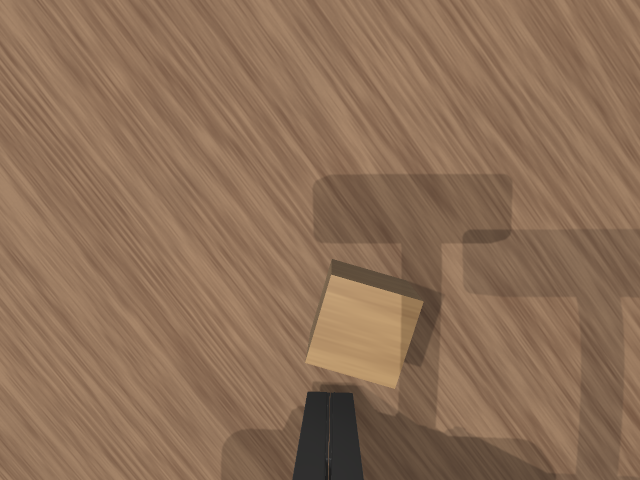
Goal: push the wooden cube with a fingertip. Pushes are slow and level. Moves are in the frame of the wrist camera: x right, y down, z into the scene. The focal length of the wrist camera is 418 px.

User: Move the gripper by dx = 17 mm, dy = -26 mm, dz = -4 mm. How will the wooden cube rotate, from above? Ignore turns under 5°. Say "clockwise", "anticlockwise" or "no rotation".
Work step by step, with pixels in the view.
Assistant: The push goes from (329, 411) to (375, 347).
In the view, it goes mostly up.
The center of mass is at (360, 318). Projected to the push's height, it's at (359, 312).
The push's line passes right of the center of mass.
Pushing up, right of the center of mass, turns it counterclockwise.
Answer: anticlockwise
